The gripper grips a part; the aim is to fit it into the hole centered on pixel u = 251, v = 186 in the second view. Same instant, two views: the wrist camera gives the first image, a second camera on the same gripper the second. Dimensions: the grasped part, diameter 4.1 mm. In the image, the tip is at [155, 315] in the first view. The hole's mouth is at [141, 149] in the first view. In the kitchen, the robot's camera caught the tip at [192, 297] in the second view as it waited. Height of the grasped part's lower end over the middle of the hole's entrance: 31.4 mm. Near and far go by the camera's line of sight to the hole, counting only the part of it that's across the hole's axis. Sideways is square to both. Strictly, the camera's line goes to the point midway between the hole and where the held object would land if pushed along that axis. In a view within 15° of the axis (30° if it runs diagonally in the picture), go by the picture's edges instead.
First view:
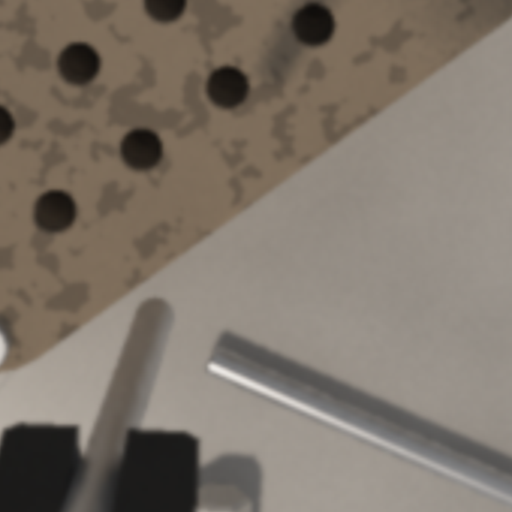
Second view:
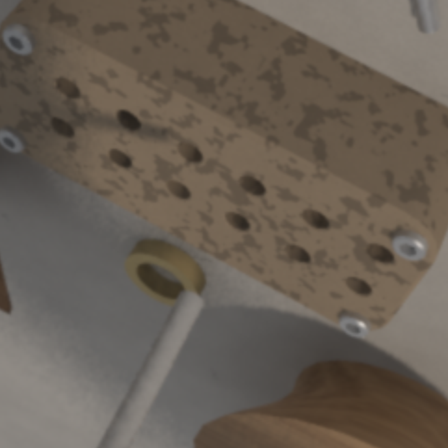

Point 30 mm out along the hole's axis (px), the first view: [104, 213]
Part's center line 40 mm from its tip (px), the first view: [92, 498]
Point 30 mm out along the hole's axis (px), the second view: [175, 317]
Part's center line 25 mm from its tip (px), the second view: [119, 436]
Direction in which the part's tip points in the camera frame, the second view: [0.39, -0.66, 0.65]
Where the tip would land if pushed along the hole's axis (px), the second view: [273, 156]
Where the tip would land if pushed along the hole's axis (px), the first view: [186, 232]

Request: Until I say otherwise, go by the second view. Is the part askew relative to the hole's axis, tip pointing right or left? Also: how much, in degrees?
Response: Left, 2°

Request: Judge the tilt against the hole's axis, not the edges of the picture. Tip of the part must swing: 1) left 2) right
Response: 2

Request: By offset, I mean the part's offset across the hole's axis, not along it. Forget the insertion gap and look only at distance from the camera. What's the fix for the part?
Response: Move it away from the camera.

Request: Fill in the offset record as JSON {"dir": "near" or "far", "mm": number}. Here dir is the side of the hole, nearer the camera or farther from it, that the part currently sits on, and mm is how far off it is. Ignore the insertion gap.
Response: {"dir": "near", "mm": 11.6}
